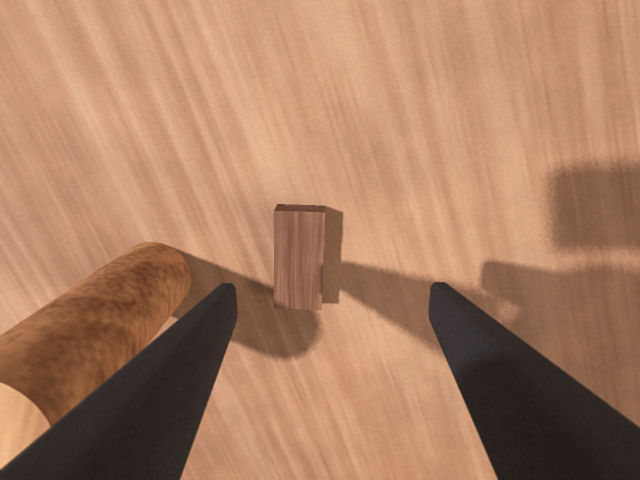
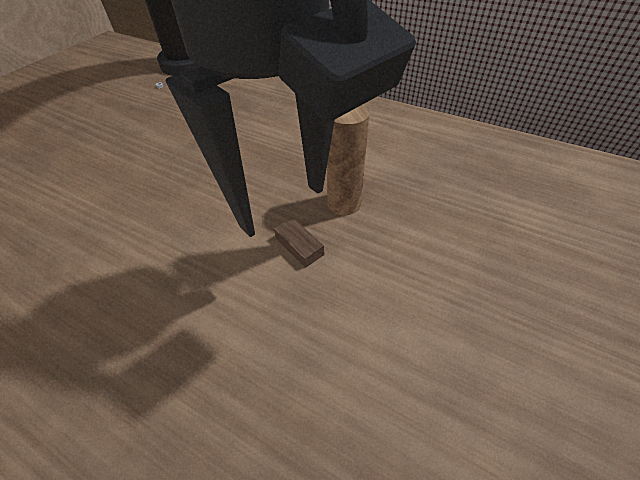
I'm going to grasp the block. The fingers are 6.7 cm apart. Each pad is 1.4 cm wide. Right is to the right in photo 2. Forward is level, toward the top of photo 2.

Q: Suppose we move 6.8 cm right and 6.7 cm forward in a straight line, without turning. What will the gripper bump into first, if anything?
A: The cylinder
